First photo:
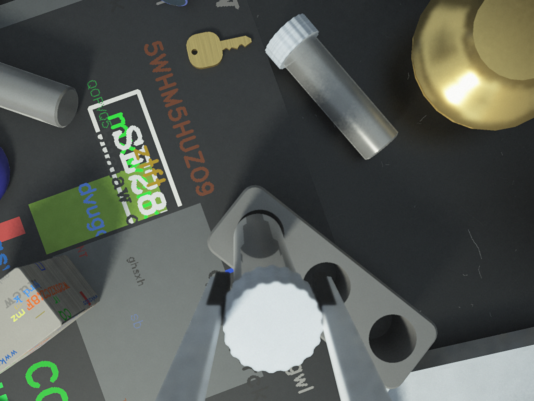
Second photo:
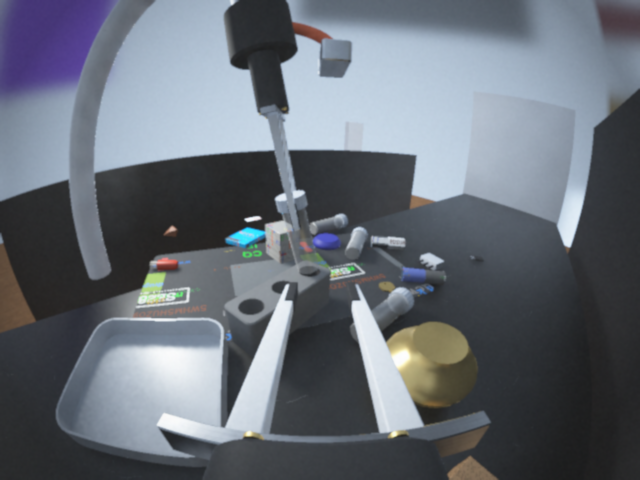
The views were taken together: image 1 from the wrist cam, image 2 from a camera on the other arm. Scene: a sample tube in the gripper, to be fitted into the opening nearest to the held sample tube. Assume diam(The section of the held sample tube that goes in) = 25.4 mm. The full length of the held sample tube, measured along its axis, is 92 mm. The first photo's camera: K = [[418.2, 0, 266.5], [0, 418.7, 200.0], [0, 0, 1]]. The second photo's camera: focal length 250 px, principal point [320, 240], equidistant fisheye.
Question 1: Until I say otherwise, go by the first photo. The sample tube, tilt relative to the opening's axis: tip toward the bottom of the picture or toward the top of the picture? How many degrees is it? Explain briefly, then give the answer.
Tip at [257, 236]
50 mm back along its center line: [264, 274]
If it were straight, that would be at [258, 245]
The difference has a component of 29.5 px toward the bottom of the picture
At about 2.44 px/mm, that's 29.5 / 2.44 = 12.1 mm
Its back end leans asin(12.1 / 50) = 14° that way, so its tip points toward the top of the picture
Final answer: 14° up
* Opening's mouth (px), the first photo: [260, 234]
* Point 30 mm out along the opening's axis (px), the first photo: [260, 238]
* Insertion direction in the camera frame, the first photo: [-0.03, 0.01, 1.00]
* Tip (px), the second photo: [308, 268]
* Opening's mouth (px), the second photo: [309, 271]
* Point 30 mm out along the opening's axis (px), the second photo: [310, 248]
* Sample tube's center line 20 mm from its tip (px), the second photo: [304, 254]
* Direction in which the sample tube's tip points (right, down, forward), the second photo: [0.19, 0.88, 0.43]
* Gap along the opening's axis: 3.0 mm
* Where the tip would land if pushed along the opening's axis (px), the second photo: [308, 270]
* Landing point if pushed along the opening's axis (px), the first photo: [257, 236]
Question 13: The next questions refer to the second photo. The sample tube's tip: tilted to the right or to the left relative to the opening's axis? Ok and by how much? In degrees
14° right
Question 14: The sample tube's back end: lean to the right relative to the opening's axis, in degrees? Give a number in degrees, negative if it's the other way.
-14
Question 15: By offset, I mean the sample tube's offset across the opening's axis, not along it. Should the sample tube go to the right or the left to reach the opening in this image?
The right
